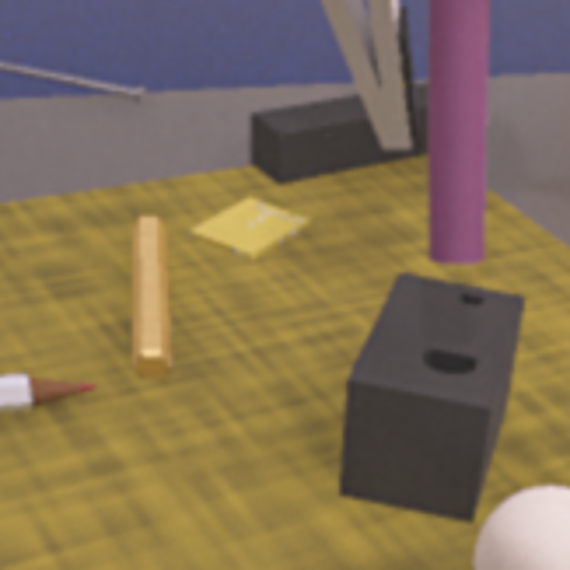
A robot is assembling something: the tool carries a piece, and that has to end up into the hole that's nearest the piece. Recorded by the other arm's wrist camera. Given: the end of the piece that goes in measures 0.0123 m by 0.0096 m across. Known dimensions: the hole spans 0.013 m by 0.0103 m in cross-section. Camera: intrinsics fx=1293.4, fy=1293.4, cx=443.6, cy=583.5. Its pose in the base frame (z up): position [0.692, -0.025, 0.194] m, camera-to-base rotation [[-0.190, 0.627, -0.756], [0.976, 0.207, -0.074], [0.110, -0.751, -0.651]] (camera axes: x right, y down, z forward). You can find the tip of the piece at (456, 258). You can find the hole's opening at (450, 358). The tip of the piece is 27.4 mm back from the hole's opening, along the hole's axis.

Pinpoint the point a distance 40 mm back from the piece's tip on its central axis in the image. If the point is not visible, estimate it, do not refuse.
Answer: (458, 63)

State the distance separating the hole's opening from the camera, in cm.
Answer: 31.0 cm

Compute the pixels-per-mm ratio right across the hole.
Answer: 4.2

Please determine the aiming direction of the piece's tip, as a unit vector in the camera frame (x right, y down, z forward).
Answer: [-0.01, 0.90, 0.44]

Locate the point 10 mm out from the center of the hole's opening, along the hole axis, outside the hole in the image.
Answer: (455, 320)

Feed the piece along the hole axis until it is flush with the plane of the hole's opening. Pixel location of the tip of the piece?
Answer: (442, 365)

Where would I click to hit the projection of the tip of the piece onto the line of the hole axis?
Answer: (464, 251)

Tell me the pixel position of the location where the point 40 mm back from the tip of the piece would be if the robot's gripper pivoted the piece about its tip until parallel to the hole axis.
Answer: (479, 75)

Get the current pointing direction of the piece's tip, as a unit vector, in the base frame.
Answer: [0.23, 0.15, -0.96]

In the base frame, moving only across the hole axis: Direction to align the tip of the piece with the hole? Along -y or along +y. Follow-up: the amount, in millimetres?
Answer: +y, 1.0 mm

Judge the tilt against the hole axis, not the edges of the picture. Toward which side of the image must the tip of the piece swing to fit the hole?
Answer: Left

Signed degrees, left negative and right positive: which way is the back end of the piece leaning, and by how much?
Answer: -7°

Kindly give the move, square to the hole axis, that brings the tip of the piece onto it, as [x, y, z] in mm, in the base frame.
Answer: [-4.0, 1.0, 0.0]

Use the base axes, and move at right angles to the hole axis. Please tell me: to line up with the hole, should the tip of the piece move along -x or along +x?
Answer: -x

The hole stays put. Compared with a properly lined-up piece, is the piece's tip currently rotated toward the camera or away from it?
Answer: The tip is rotated 14° toward the camera.

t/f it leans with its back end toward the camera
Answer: false

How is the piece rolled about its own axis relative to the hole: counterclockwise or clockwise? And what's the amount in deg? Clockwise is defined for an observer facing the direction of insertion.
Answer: Can't tell exactly from this view: somewhere between 4° clockwise and 25° counterclockwise. A closer look or another angle would help.

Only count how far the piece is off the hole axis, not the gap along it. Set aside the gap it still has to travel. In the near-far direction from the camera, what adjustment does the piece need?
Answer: Move it farther from the camera.

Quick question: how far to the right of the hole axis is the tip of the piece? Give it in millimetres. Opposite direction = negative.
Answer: -1.5

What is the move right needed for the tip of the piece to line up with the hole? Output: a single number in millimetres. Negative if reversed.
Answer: 1.5

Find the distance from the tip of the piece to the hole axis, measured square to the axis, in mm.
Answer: 4.1 mm
